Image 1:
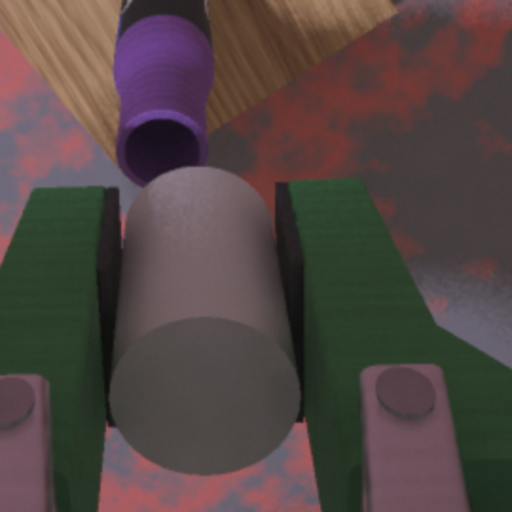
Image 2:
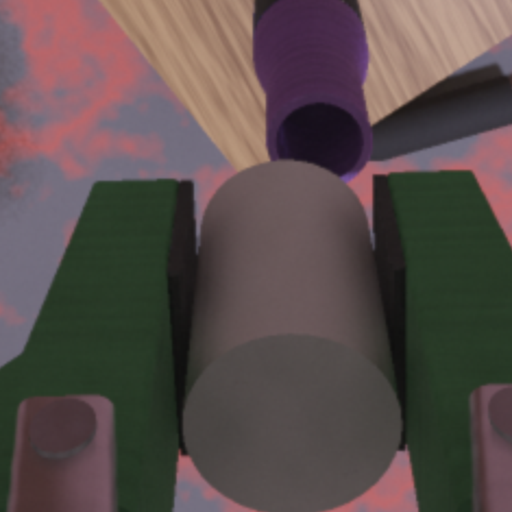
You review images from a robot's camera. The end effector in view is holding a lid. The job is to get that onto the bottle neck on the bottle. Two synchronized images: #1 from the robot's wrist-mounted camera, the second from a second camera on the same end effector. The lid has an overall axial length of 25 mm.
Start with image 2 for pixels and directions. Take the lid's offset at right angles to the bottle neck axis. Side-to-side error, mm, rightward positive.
-4.7 mm
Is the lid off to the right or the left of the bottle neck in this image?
The left
